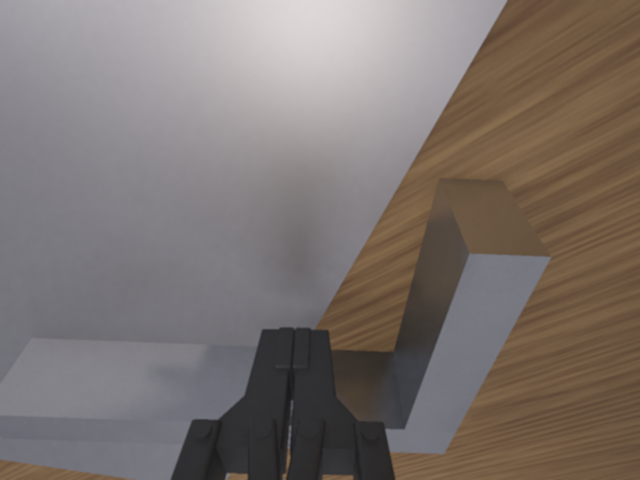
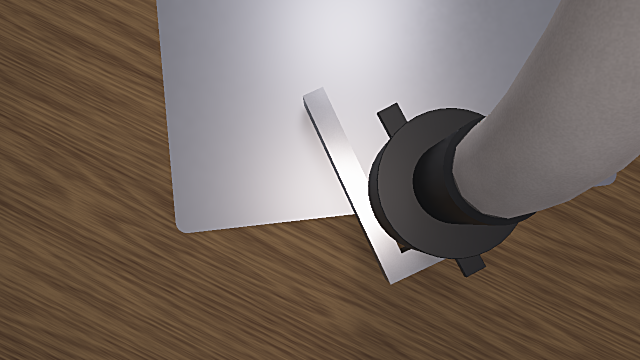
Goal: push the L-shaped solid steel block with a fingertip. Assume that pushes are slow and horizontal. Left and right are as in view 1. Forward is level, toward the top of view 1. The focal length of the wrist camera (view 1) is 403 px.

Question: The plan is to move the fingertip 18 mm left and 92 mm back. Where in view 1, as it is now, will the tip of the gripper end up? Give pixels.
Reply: [265, 461]

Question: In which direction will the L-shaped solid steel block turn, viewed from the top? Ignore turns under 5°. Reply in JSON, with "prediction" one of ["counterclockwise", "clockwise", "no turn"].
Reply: {"prediction": "no turn"}
